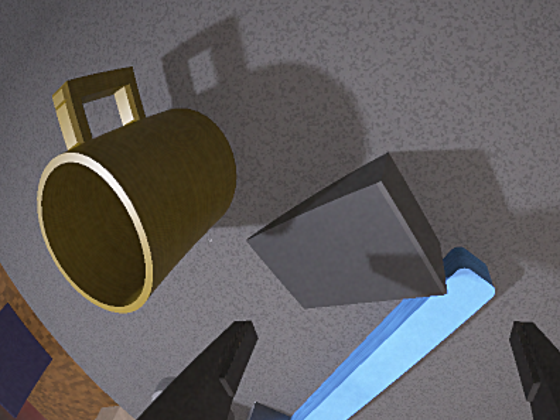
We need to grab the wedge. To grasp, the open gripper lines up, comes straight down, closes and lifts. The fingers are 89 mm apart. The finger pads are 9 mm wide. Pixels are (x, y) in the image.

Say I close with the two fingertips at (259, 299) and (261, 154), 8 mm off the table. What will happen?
It slips out of the fingers as they lift.
